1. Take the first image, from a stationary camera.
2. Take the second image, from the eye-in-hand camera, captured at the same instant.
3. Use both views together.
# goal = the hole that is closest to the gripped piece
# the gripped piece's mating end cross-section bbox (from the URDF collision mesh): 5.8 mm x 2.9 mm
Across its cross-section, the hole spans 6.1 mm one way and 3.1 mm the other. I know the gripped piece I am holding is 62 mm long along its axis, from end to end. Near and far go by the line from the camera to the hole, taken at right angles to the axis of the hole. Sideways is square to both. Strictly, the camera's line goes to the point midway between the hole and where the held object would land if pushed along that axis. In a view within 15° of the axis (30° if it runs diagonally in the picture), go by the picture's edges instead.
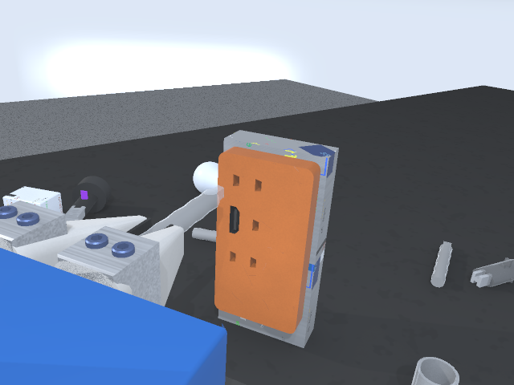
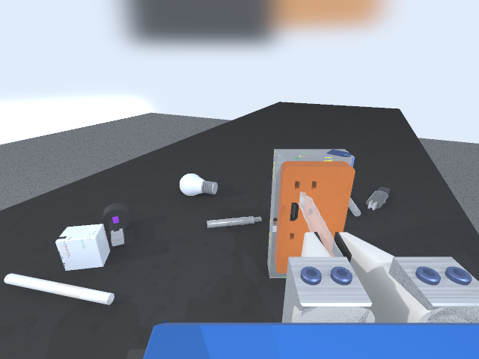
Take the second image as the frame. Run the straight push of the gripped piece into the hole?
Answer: Yes. It's lined up and straight, so guide it straight in.

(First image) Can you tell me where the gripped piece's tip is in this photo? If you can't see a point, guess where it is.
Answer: [221, 191]

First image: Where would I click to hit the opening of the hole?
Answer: [236, 180]

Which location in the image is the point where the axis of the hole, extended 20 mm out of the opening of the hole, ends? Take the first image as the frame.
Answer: [215, 195]

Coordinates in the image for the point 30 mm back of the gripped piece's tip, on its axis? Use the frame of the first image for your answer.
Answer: [184, 218]

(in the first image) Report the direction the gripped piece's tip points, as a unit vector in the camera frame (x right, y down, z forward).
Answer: [0.40, -0.34, 0.85]

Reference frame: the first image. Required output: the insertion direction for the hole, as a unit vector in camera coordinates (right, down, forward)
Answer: [0.40, -0.34, 0.85]

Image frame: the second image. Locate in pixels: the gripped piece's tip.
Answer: [302, 195]

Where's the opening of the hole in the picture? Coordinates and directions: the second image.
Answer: [297, 185]

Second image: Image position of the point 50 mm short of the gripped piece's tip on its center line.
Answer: [328, 249]

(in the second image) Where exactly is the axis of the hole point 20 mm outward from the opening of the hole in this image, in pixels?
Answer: [304, 199]

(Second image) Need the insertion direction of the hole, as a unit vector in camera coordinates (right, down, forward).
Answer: [0.00, -0.41, 0.91]

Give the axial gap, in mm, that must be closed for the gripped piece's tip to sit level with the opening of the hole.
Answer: 15 mm

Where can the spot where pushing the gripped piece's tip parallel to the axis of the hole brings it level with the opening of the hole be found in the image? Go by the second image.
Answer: [297, 185]

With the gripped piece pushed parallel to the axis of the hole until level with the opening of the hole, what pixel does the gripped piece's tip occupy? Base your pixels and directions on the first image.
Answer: [236, 180]
